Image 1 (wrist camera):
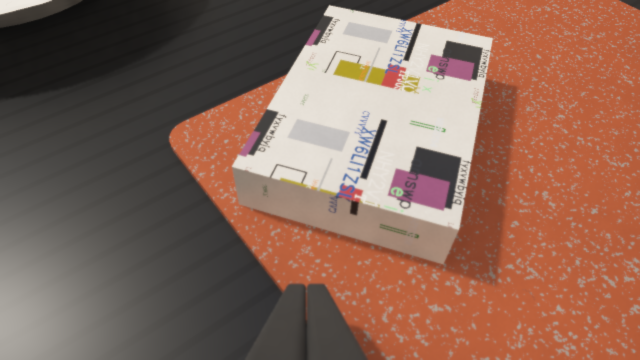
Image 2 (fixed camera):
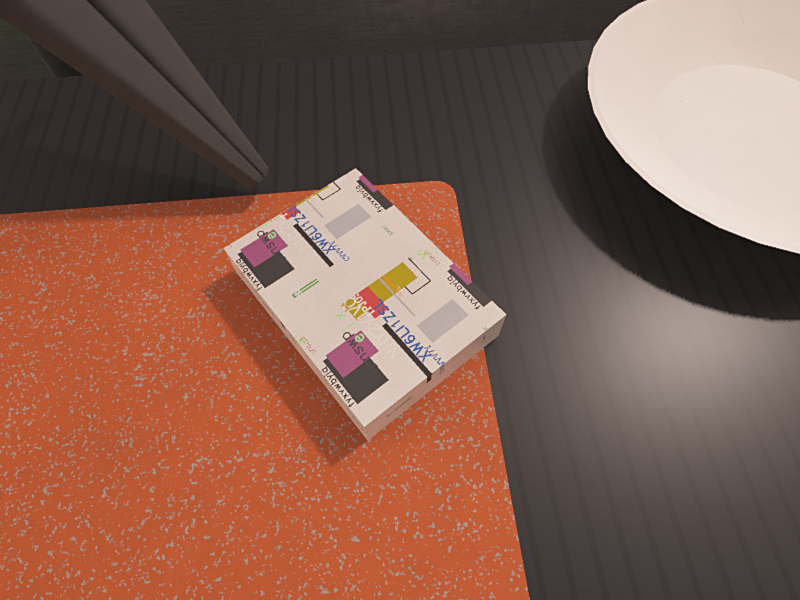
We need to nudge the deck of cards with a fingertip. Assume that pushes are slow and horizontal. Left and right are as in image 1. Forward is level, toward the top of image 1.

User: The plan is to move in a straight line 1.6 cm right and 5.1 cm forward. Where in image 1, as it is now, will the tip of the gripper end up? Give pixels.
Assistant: (358, 159)

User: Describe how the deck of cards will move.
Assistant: It slides along with almost no turn.

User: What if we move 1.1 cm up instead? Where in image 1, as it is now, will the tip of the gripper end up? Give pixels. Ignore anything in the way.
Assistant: (306, 283)

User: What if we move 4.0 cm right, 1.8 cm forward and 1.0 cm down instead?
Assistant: (438, 262)
